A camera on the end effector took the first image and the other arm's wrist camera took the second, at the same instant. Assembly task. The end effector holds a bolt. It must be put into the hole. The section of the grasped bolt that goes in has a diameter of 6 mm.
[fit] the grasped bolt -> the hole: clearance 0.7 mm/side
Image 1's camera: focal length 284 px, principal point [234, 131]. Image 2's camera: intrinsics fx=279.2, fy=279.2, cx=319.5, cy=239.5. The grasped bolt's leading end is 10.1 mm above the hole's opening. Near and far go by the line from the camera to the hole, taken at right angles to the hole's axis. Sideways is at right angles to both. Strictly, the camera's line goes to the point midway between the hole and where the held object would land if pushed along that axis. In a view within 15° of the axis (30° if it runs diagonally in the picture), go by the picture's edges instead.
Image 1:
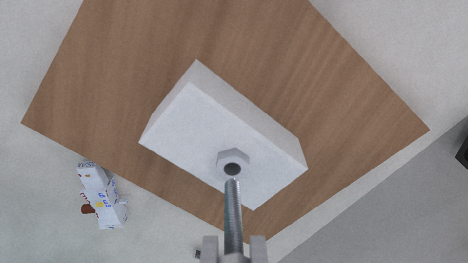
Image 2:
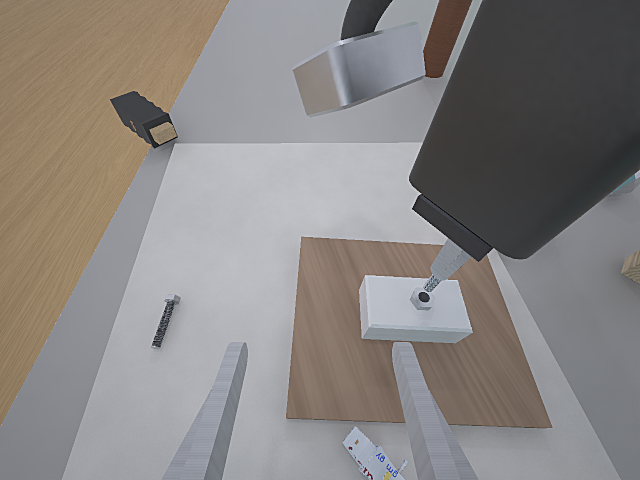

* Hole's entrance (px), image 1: [232, 169]
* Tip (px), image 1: [232, 183]
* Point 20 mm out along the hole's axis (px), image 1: [232, 206]
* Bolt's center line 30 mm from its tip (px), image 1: [233, 256]
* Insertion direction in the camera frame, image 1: [0.00, -0.56, 0.83]
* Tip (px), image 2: [427, 287]
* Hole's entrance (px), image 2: [424, 297]
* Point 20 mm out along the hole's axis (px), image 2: [436, 282]
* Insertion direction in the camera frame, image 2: [-0.06, 0.58, 0.81]
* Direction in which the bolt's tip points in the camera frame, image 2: [-0.08, 0.58, 0.81]
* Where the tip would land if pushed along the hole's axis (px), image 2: [421, 294]
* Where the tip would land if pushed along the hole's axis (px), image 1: [232, 165]
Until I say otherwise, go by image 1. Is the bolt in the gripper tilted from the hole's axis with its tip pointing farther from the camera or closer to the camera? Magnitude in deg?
Closer, 1°
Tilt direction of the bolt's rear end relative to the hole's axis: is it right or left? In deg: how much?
Right, 1°
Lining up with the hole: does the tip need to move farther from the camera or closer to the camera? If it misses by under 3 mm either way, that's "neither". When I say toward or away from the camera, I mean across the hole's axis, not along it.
neither
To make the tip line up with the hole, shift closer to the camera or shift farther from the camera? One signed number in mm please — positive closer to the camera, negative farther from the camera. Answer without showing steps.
-2
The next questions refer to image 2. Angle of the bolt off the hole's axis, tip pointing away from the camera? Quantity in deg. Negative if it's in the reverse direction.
-1
